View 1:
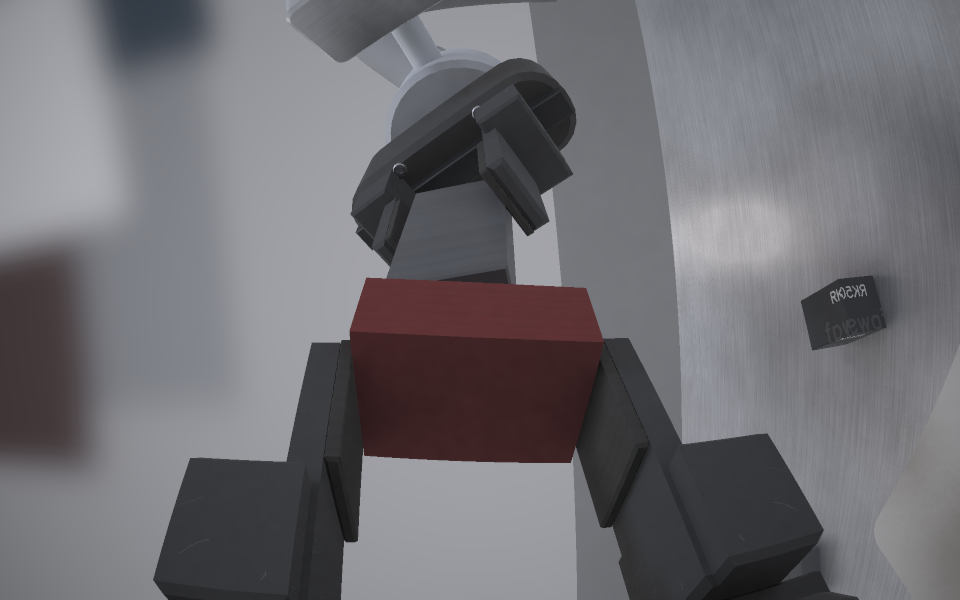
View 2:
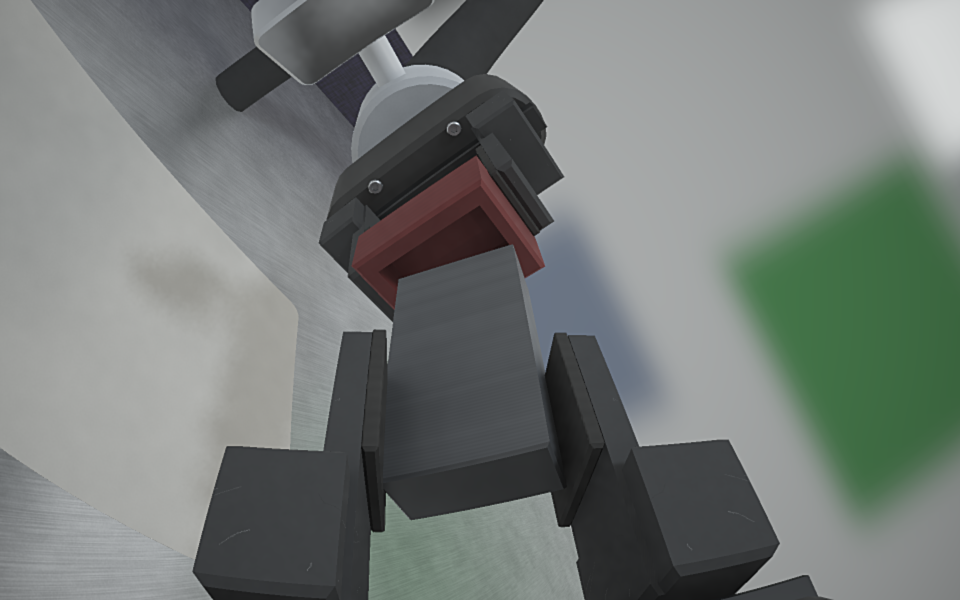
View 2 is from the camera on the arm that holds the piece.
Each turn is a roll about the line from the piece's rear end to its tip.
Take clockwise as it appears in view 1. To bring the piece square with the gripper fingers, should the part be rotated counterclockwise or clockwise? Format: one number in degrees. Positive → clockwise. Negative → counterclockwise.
-24

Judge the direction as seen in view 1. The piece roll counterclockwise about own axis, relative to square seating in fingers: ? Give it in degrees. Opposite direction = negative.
-24

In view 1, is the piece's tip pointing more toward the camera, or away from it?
toward

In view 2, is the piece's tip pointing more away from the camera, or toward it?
away
